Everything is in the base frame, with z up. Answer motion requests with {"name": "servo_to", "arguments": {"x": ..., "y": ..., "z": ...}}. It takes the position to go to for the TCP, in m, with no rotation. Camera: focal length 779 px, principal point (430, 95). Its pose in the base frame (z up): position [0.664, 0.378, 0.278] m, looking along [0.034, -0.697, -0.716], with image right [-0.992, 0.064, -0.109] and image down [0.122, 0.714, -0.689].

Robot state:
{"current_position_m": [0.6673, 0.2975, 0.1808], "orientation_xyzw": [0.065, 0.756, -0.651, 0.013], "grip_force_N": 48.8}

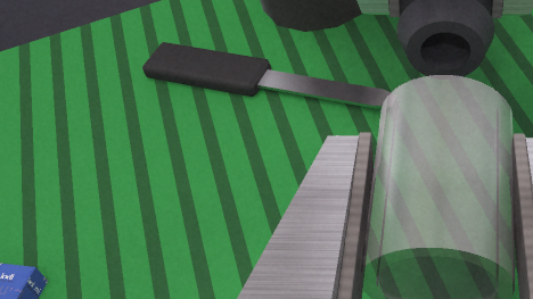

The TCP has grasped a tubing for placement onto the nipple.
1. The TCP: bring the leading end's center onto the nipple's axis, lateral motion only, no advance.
{"name": "servo_to", "arguments": {"x": 0.6668, "y": 0.2974, "z": 0.1877}}

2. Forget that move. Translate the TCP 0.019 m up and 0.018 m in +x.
{"name": "servo_to", "arguments": {"x": 0.6853, "y": 0.2975, "z": 0.1998}}
